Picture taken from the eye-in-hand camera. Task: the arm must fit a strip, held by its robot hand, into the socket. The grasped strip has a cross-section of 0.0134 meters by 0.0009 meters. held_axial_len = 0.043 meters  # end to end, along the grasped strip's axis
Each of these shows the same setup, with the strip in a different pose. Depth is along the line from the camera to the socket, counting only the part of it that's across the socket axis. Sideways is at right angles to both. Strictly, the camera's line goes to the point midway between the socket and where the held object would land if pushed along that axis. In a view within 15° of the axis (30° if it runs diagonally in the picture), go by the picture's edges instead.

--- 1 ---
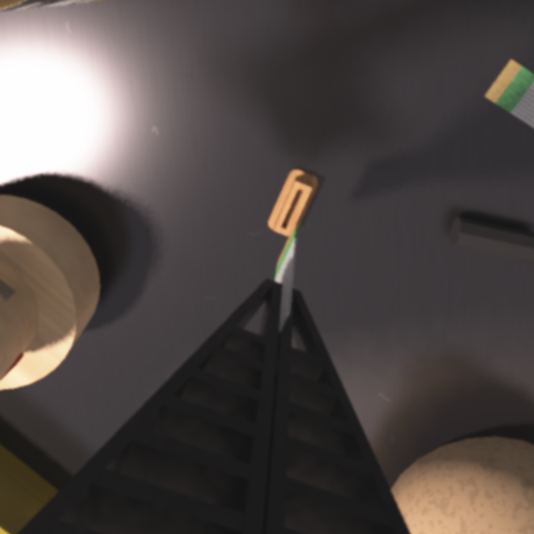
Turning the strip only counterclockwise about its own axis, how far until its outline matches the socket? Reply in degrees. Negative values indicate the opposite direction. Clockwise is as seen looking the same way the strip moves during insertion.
0
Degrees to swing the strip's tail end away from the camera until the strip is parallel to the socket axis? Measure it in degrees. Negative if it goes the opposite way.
0
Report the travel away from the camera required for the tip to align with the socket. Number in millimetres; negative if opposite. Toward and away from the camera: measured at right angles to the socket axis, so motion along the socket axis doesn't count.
0
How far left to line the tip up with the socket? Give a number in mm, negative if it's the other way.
0
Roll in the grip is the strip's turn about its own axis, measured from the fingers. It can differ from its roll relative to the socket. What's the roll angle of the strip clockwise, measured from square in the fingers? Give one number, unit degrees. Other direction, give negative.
0
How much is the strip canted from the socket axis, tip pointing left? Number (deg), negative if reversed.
0
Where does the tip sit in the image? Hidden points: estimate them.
(288, 242)

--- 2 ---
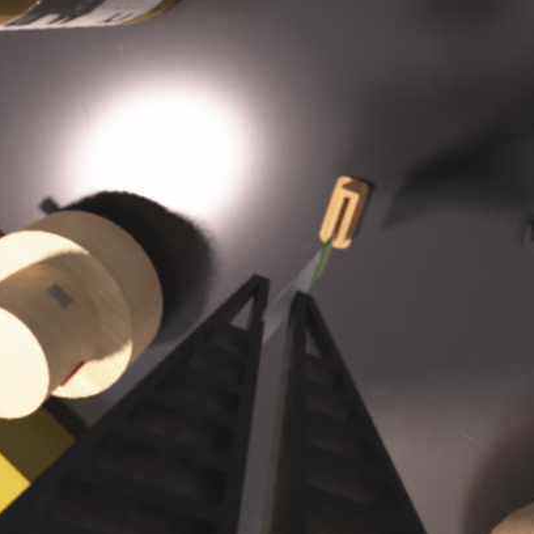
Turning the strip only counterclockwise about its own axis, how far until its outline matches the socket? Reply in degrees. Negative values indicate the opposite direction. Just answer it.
2
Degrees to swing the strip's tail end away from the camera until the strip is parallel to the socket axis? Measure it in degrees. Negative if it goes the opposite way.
-4
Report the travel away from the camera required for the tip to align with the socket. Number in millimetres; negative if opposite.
-4
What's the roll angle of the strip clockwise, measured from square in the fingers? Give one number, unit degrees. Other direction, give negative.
-6
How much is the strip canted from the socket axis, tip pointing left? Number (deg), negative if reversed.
-6
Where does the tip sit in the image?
(328, 252)

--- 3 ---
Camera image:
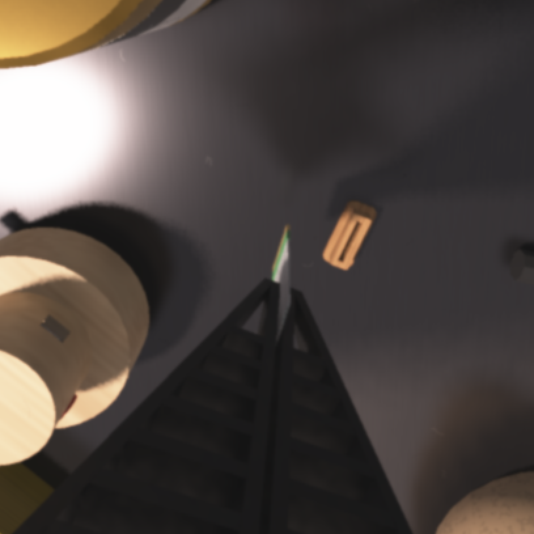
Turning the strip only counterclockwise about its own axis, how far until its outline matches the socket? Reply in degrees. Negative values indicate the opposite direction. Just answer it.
-6
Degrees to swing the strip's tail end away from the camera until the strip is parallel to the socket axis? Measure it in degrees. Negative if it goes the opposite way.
3
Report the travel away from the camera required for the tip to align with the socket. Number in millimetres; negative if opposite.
6
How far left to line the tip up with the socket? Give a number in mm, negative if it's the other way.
-20
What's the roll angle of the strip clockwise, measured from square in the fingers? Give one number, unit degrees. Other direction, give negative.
-6
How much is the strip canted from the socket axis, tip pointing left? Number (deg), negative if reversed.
3
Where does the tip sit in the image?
(281, 246)

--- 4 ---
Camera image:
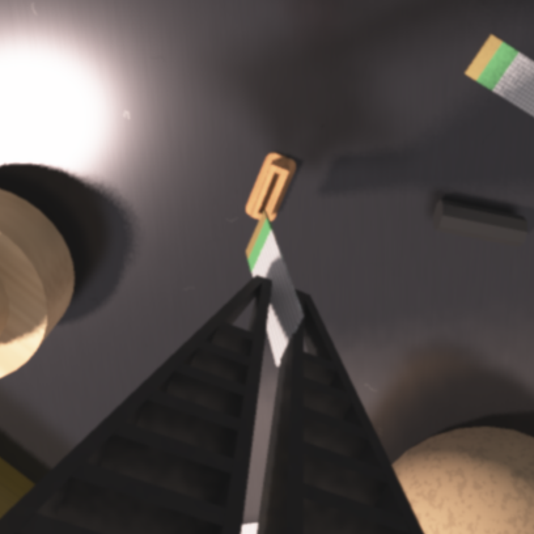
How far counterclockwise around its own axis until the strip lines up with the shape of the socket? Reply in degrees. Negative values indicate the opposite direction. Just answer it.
1
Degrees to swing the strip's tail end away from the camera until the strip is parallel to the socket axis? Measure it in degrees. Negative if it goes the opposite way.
-3
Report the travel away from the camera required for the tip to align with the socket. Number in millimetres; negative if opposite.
-3
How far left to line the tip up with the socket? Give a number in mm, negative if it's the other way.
-1
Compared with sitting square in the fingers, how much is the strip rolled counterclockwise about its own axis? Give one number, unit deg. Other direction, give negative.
0
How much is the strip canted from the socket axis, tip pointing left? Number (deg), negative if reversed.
16
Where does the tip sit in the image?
(256, 231)

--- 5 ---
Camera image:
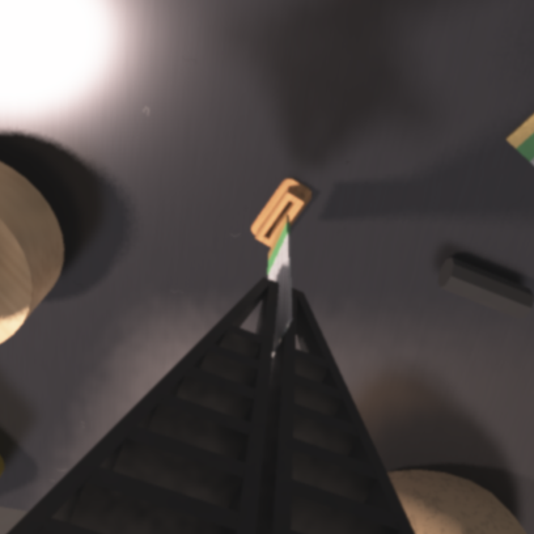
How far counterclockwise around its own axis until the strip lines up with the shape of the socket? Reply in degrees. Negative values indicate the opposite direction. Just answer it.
-10
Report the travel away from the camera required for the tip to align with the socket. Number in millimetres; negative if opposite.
2
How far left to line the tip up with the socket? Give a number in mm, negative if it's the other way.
1
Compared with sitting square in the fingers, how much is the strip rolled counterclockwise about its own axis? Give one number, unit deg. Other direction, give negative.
0
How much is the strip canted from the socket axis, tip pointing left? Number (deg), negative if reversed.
7
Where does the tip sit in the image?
(278, 234)

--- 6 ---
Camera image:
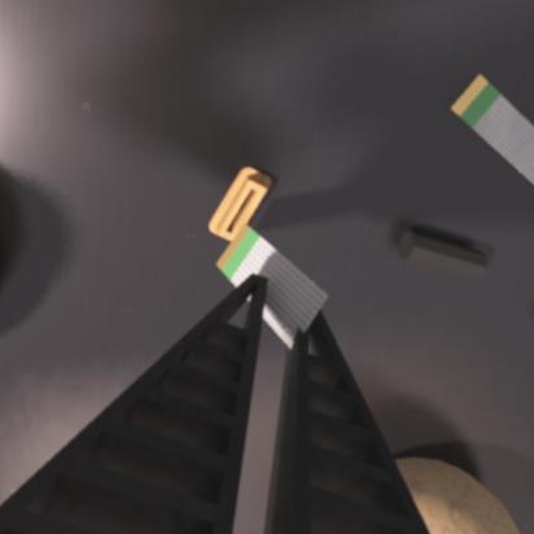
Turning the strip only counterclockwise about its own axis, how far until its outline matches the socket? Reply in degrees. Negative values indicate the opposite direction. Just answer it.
8
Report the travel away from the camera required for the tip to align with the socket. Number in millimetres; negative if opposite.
-5
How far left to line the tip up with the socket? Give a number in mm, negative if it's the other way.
-4
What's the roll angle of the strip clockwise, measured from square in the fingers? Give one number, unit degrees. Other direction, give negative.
14
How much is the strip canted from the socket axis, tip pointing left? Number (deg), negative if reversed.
18
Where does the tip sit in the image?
(231, 244)

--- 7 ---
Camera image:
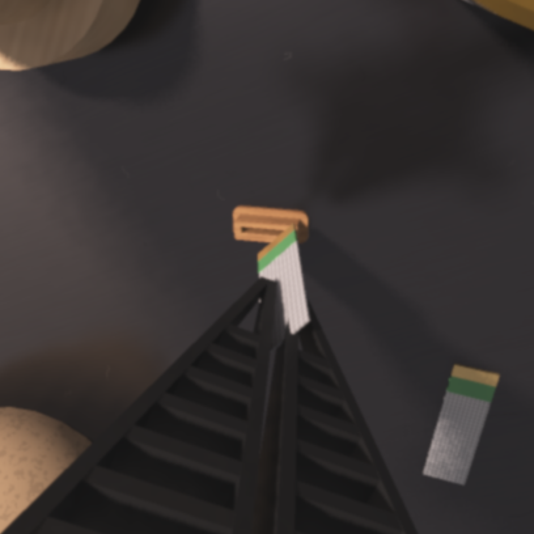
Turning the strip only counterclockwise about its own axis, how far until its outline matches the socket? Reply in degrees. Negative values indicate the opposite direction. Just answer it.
-43
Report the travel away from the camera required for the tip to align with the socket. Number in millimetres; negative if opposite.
2
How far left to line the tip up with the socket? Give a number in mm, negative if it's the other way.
4
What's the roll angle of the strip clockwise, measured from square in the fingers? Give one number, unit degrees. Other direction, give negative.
24
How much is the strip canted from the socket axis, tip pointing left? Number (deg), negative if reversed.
15
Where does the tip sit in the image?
(276, 239)

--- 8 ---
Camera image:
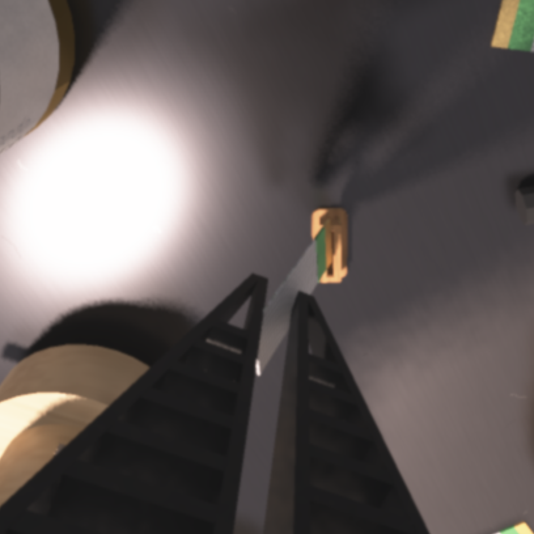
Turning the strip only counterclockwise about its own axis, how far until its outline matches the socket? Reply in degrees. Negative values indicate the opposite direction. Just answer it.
-1
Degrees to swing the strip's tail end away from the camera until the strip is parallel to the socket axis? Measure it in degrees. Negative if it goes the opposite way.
-3
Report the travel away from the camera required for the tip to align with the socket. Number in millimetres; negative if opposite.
5
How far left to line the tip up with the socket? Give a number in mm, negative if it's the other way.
0
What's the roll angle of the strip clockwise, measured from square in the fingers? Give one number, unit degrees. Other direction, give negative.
-27
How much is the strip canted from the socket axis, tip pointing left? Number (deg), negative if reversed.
-22
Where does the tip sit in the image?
(329, 240)
